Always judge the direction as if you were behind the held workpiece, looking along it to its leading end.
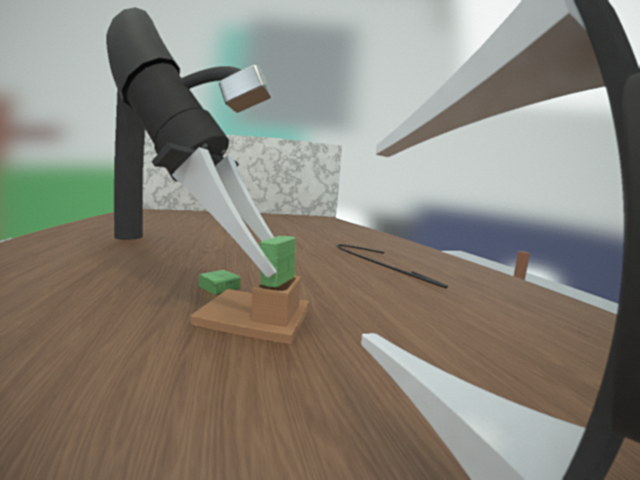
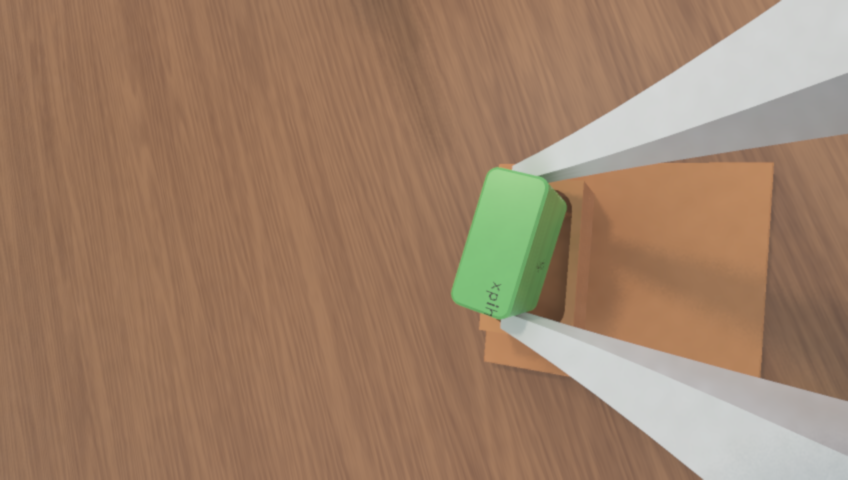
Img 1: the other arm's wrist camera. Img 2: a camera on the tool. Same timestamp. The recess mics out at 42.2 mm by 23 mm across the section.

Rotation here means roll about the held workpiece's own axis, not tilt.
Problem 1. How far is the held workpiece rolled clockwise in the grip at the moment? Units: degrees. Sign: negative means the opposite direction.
13
